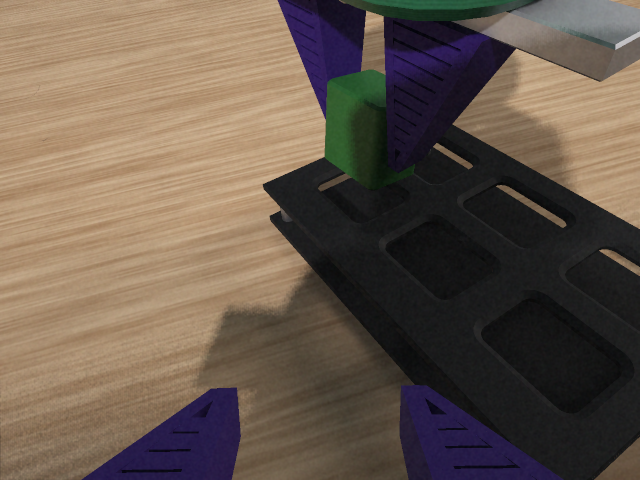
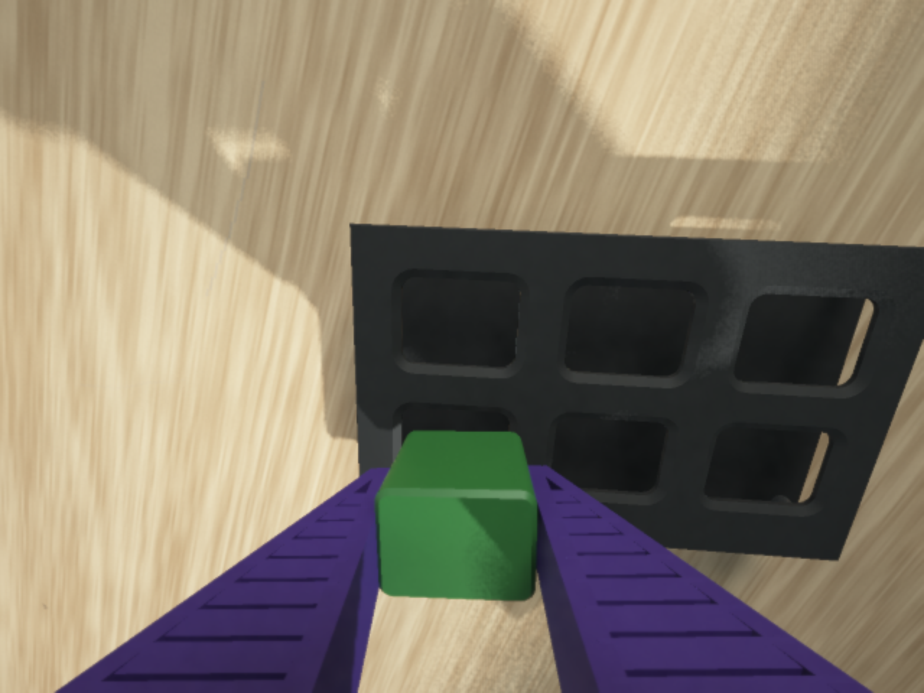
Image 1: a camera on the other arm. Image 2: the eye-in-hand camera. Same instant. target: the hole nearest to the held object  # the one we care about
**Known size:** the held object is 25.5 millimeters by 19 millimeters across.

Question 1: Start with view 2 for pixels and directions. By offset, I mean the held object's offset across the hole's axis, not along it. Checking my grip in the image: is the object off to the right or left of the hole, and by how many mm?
Right, 2.9 mm
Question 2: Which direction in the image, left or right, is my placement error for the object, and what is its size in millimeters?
Right, 2.9 mm
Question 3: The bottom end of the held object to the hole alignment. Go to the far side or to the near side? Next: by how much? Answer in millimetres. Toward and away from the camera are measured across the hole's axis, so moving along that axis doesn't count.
far side, 1.6 mm
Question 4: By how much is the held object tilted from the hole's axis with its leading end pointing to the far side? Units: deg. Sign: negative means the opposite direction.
8
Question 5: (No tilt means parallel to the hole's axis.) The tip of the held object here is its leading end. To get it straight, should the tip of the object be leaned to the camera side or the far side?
Lean it 8° to the camera side.
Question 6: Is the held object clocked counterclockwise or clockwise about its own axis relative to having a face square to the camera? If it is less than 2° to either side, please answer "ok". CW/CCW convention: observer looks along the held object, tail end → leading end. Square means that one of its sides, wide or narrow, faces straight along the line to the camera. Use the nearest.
counterclockwise
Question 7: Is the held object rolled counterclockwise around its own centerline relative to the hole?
yes
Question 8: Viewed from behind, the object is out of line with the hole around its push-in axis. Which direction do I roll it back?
Clockwise
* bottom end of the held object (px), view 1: (367, 166)
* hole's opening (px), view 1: (359, 189)
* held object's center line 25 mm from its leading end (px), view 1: (375, 92)
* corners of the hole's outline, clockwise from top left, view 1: (313, 182), (360, 160), (408, 197), (358, 223)
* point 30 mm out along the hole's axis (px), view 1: (357, 111)
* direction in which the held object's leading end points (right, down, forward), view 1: [-0.03, 0.77, 0.64]
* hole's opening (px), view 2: (453, 449)
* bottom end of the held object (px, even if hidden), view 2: (463, 470)
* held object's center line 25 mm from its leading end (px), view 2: (455, 541)
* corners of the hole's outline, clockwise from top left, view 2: (400, 408), (511, 415), (504, 488), (400, 481)
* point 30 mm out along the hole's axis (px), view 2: (441, 539)
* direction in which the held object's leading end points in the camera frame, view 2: [0.06, -0.14, 0.99]
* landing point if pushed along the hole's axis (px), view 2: (465, 445)
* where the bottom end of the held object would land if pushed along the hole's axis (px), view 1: (368, 192)
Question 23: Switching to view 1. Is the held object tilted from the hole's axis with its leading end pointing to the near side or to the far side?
near side
